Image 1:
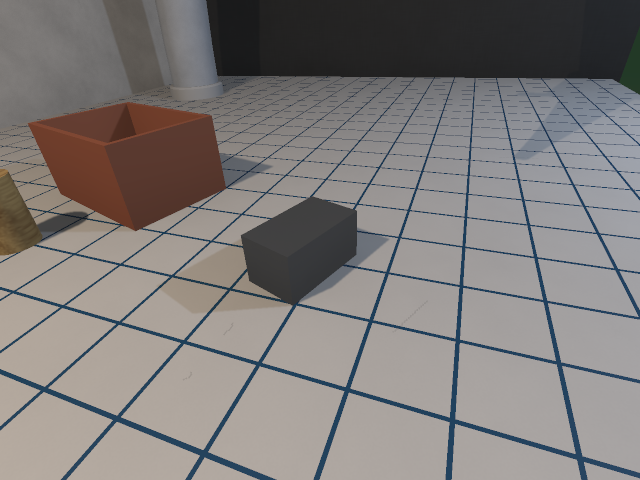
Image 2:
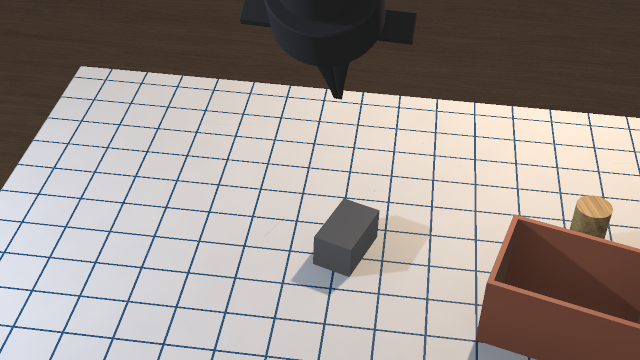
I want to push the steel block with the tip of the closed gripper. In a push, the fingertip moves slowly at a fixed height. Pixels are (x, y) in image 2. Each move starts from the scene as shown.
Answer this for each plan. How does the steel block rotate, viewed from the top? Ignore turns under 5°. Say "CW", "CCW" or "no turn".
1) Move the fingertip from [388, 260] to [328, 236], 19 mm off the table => CW
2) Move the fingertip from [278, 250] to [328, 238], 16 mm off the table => CCW
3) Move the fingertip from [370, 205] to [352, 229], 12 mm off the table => no turn
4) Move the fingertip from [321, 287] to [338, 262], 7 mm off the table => no turn
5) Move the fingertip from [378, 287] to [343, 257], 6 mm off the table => CW
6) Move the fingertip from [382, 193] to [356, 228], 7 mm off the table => no turn
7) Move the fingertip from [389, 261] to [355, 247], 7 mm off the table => no turn
